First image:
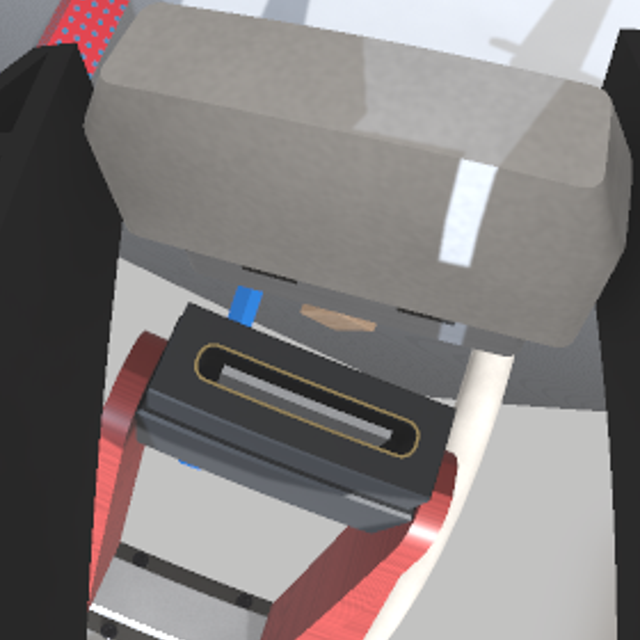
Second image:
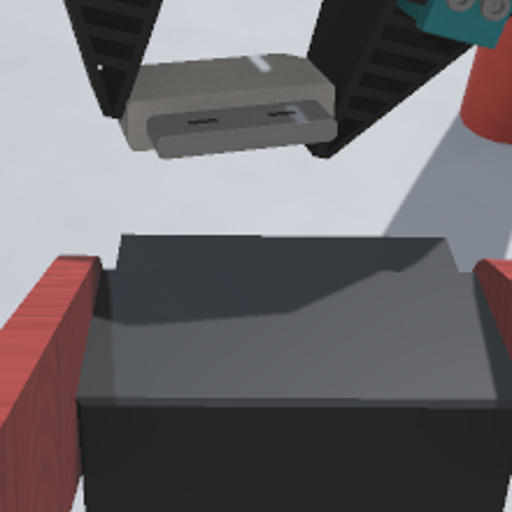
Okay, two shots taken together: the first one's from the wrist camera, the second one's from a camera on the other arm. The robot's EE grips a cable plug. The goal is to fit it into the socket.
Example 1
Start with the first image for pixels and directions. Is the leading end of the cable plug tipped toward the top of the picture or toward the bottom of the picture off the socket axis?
down
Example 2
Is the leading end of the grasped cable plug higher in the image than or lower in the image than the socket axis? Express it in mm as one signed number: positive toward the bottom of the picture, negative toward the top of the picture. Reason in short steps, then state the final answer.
Leading end at (353, 296), socket at (308, 401)
Gap along the axis ≈ 43.5 mm
Pushed straight in, it lands at (281, 403)
Its miss has a component of 2.3 px toward the bottom of the picture
Scale that way ≈ 6.33 px/mm
Offset = 2.3 / 6.33 = 0.4 mm
Answer: +0.4
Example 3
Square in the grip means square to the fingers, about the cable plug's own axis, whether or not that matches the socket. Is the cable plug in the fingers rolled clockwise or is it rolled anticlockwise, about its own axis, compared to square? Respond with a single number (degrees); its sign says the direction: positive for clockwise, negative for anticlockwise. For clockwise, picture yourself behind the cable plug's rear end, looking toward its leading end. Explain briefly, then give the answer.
Across its leading end, its midline runs from (194, 252) to (523, 340)
Square in the fingers, that would run from (182, 297) to (525, 292)
So it's rolled about 18° clockwise
Answer: +18
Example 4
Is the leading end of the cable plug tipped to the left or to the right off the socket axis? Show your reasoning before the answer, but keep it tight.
Leading end at (353, 296)
30 mm back along its center line: (349, 85)
If it were straight, that would be at (464, 124)
The difference has a component of 106.5 px to the left
At about 14.25 px/mm, that's 106.5 / 14.25 = 7.5 mm
Its rear end leans asin(7.5 / 30) = 14° that way, so its leading end points to the right
Answer: right
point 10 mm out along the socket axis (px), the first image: (322, 384)
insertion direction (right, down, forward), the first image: [-0.16, 0.48, 0.86]
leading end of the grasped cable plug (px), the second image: (249, 139)
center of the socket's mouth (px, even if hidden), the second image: (282, 280)
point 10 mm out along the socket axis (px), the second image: (278, 244)
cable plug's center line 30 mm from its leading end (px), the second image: (208, 80)
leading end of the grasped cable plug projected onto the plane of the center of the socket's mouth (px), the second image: (256, 270)
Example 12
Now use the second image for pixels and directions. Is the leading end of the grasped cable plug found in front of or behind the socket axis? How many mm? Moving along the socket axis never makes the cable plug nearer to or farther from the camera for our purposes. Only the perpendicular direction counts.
in front, 2.2 mm
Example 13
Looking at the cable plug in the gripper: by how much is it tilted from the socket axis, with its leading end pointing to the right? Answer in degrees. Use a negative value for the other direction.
+16
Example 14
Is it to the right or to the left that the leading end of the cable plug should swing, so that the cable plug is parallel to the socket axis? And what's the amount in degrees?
left, 16°
